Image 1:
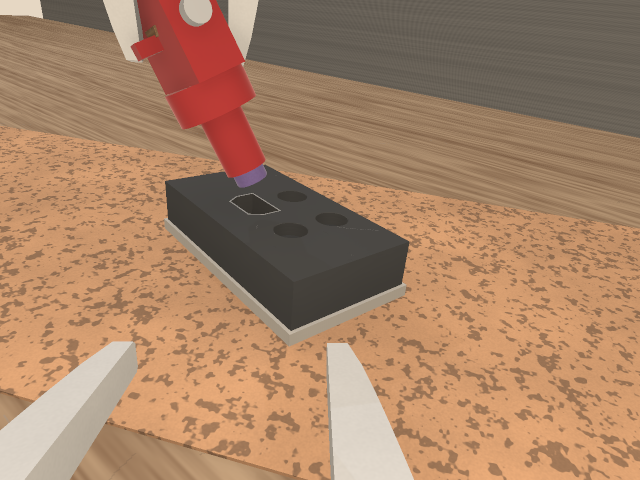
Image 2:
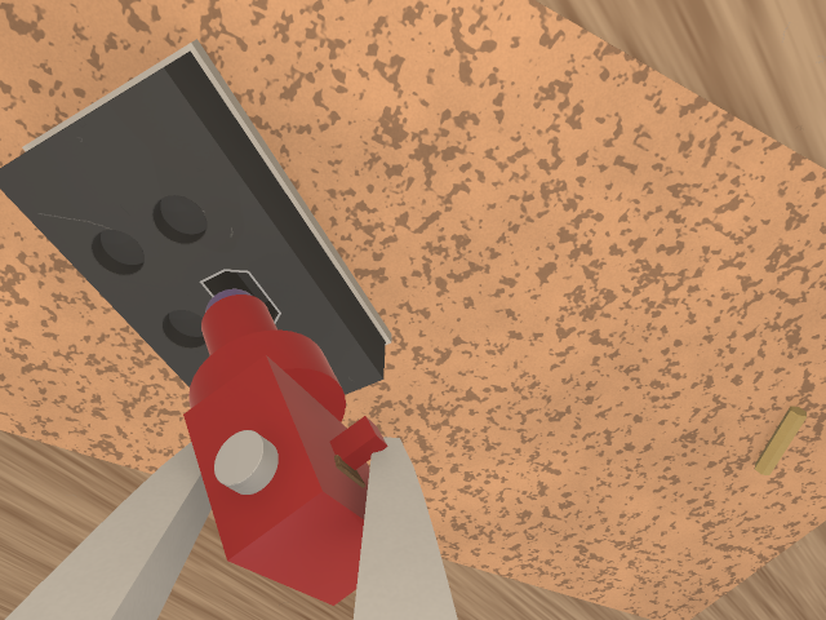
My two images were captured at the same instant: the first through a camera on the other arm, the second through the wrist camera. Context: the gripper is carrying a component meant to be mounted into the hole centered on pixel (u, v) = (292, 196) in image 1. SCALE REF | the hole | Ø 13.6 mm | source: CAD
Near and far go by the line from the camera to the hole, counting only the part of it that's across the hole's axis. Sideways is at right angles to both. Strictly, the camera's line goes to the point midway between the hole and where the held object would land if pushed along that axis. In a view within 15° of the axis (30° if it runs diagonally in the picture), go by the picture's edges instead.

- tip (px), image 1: (252, 180)
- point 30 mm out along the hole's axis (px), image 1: (295, 130)
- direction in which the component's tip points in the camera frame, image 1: [0.37, 0.83, 0.42]
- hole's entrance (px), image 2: (186, 329)
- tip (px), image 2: (230, 308)
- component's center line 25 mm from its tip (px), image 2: (256, 371)
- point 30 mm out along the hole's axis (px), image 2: (148, 399)
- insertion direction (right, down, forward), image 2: [-0.01, -0.56, 0.83]
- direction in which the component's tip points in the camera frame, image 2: [-0.44, -0.58, 0.69]
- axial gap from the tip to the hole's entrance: 14 mm
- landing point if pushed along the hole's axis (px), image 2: (243, 281)
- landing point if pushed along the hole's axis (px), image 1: (252, 211)
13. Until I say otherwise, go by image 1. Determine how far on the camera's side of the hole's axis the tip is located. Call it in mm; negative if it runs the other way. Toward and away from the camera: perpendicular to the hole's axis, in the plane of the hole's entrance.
19
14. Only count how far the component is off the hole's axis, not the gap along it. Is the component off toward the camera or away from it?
toward
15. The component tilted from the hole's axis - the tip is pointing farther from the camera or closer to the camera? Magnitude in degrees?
3 deg closer
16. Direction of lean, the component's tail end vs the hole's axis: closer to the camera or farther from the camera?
farther
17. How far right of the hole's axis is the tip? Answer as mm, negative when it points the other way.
-17
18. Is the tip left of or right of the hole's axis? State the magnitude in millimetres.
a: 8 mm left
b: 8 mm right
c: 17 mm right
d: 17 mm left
d
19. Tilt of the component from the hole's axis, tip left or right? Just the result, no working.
right
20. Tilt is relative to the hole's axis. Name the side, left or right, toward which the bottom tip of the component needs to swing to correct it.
left
